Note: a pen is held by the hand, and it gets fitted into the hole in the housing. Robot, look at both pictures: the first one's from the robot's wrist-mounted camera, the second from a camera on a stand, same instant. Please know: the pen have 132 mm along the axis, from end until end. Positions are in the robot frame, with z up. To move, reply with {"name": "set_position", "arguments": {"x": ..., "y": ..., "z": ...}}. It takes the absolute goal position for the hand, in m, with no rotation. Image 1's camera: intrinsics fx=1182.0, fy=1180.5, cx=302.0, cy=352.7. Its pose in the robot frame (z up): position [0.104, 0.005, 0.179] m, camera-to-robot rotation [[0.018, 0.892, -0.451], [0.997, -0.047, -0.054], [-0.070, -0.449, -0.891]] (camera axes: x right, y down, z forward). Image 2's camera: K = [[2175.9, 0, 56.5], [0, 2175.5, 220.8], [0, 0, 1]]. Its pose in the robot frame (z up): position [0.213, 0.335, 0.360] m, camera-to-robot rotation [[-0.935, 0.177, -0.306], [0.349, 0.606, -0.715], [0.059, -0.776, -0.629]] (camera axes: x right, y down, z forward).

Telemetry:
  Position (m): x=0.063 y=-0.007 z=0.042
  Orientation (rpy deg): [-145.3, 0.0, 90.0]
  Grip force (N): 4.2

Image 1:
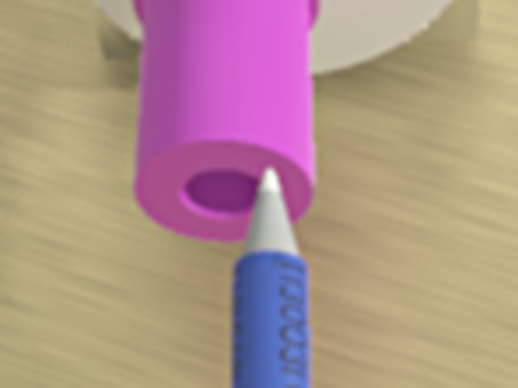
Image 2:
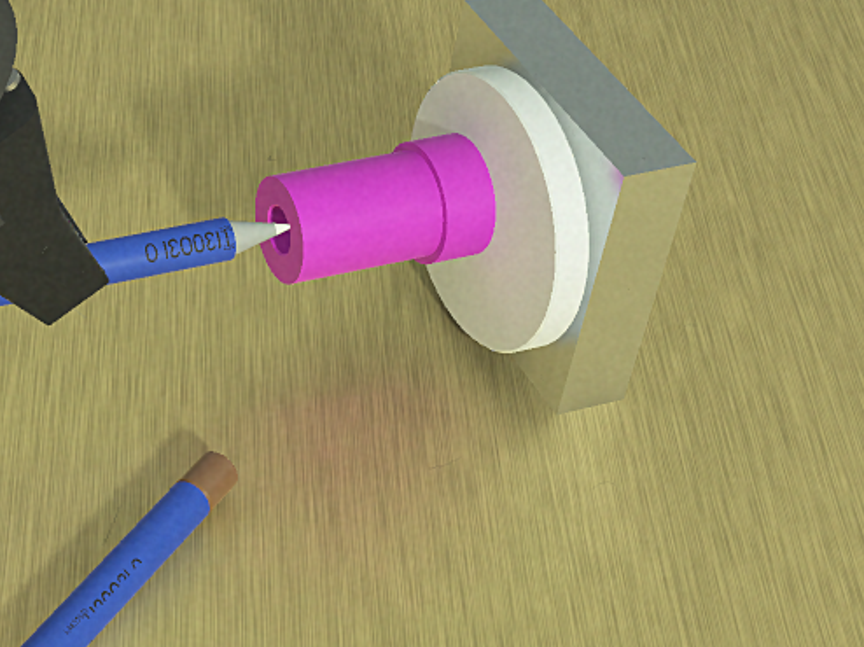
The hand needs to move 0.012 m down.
{"name": "set_position", "arguments": {"x": 0.063, "y": -0.007, "z": 0.030}}
